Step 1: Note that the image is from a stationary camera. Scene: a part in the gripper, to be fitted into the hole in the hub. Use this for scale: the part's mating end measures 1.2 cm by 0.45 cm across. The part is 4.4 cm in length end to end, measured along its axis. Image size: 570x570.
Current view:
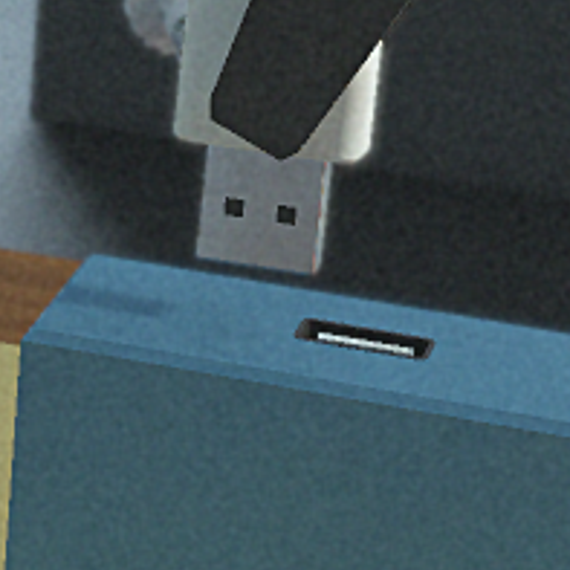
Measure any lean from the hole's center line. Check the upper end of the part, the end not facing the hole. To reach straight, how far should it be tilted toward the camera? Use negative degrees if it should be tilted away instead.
9°

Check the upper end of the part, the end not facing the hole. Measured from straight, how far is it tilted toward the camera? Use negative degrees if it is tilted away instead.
-9°

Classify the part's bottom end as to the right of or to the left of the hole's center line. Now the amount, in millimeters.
11 mm left

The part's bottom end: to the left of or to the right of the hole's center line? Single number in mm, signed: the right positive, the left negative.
-11

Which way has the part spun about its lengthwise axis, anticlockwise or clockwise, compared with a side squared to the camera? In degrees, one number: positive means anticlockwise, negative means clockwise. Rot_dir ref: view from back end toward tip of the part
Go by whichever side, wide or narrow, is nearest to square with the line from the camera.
-8
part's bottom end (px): [257, 263]
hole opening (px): [364, 339]
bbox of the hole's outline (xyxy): [298, 319, 430, 358]
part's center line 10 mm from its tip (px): [268, 165]
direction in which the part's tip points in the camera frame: [-0.10, 0.99, 0.10]
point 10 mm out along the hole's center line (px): [373, 245]
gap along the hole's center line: 7 mm
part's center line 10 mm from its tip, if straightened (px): [266, 169]
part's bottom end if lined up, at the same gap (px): [370, 276]
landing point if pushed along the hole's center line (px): [252, 325]
